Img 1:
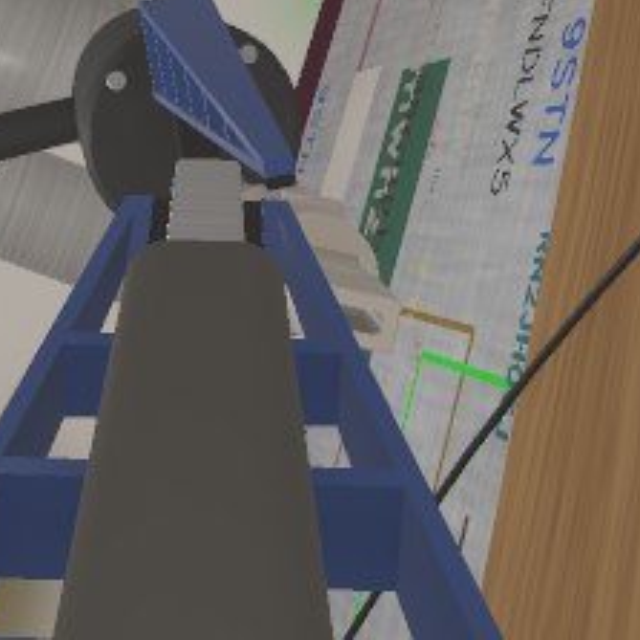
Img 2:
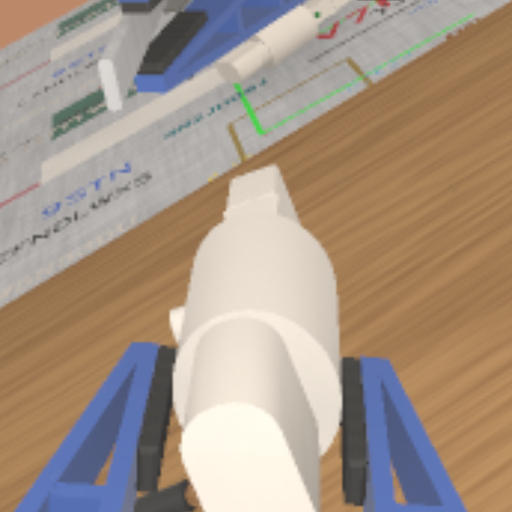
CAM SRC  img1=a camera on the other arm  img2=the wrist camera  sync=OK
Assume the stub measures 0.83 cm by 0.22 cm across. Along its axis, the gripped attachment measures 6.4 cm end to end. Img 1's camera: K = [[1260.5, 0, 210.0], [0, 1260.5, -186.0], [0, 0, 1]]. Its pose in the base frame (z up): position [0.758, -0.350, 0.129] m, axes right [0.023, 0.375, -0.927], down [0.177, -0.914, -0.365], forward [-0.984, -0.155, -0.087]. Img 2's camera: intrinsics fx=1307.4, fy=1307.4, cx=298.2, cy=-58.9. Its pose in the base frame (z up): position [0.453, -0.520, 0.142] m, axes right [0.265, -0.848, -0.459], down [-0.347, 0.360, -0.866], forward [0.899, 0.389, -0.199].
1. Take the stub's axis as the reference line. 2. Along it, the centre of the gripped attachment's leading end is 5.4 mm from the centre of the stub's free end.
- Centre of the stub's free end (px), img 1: (208, 168)
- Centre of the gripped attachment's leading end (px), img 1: (351, 318)
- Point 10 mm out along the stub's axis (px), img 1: (208, 148)
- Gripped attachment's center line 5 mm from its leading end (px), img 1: (341, 307)
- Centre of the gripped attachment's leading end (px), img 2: (269, 211)
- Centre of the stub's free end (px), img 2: (110, 85)
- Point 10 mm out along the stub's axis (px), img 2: (94, 119)
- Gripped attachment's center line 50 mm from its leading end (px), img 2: (256, 409)
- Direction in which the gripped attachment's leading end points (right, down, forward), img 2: [0.01, -0.22, 0.98]
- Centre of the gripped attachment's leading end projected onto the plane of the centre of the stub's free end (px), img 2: (273, 190)
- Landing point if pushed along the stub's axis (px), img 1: (355, 334)
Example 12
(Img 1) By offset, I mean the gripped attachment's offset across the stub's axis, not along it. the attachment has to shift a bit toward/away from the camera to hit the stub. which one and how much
toward, 23.9 mm
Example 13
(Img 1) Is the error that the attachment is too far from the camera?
Yes
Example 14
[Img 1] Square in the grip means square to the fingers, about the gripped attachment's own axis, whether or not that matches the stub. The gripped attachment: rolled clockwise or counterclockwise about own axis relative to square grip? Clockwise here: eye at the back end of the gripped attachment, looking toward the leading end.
Counterclockwise
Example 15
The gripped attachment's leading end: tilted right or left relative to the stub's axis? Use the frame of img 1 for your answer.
Right
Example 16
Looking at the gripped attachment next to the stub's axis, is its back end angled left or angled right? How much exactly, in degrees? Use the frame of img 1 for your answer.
Left, 9°
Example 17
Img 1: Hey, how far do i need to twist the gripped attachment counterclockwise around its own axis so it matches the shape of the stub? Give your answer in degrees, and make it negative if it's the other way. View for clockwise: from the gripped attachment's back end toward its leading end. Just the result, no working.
-12
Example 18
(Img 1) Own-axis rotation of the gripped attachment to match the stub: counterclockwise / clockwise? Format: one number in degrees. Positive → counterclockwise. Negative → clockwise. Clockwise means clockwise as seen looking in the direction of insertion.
-12
